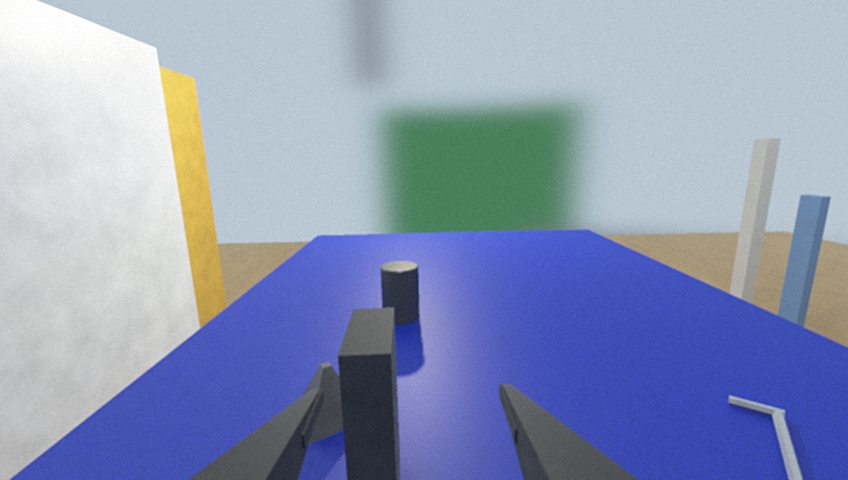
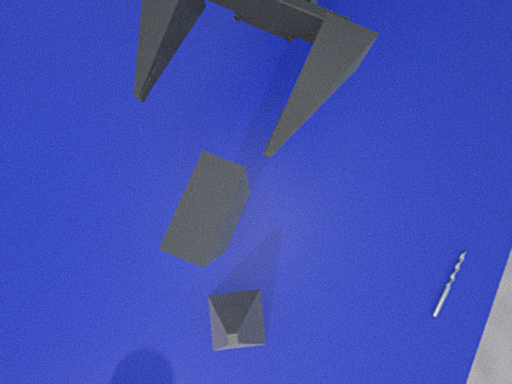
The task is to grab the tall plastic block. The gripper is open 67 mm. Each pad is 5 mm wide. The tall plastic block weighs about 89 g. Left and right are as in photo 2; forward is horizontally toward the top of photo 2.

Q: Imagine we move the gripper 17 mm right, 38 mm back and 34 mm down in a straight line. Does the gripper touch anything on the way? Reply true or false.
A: false
